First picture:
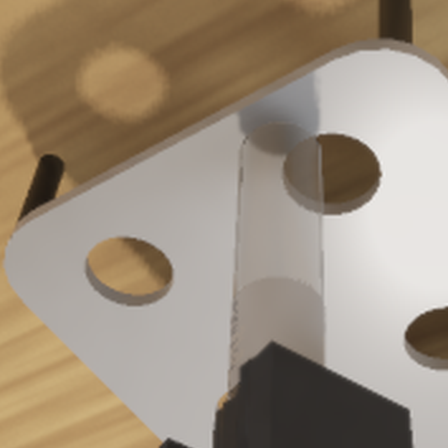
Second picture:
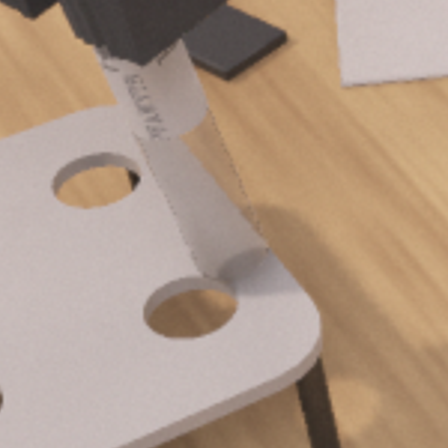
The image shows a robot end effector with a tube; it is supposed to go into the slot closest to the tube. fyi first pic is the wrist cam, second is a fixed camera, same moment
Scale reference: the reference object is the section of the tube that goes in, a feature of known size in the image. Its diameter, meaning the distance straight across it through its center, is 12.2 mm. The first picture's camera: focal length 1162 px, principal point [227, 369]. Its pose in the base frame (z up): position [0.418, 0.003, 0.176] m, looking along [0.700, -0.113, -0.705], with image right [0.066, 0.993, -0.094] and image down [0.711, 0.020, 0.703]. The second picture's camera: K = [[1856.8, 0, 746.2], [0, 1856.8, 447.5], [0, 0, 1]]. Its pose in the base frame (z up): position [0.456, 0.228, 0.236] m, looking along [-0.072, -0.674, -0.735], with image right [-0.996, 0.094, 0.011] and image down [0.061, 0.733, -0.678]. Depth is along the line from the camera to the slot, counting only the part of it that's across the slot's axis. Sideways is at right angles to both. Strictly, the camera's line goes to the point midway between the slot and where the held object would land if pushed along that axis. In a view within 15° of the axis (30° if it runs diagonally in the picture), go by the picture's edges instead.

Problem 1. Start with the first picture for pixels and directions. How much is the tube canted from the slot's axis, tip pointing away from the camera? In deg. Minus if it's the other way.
-7
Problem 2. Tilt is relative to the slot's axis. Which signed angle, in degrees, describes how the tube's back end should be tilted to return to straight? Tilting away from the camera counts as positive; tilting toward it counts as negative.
-7°
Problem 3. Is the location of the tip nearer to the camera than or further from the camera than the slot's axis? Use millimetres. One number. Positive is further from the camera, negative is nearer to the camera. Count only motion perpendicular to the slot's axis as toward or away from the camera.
-6.3
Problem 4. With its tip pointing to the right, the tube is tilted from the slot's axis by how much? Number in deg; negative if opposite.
-3
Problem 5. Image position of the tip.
[280, 150]
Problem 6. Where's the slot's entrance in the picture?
[331, 175]
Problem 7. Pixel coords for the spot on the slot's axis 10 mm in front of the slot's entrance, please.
[329, 215]
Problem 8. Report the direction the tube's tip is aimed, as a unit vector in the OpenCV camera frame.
[0.04, -0.79, 0.62]
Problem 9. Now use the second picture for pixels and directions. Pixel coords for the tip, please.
[233, 258]
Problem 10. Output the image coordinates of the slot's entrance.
[190, 306]
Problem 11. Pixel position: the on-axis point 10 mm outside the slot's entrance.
[177, 260]
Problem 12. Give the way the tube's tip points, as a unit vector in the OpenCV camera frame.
[0.11, 0.63, 0.77]
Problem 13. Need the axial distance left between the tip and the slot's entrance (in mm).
3.5
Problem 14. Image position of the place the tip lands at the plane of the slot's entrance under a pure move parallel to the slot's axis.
[237, 274]
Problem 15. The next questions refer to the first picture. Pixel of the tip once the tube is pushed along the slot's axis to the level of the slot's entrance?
[281, 137]
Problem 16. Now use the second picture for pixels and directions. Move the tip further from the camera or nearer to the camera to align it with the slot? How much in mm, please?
5.4 mm nearer
